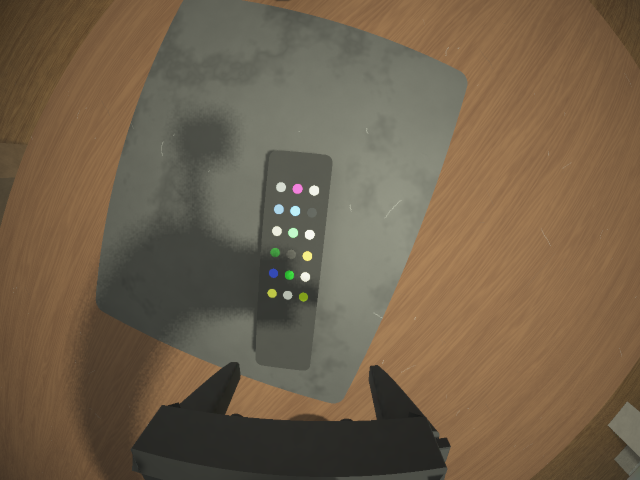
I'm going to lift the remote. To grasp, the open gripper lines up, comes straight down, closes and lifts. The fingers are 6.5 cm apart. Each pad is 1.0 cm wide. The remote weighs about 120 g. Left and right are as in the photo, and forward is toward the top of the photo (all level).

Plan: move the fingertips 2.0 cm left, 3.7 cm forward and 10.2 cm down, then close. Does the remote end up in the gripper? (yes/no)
yes

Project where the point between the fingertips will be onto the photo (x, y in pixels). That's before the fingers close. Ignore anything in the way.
(286, 256)

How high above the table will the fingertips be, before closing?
0.8 cm
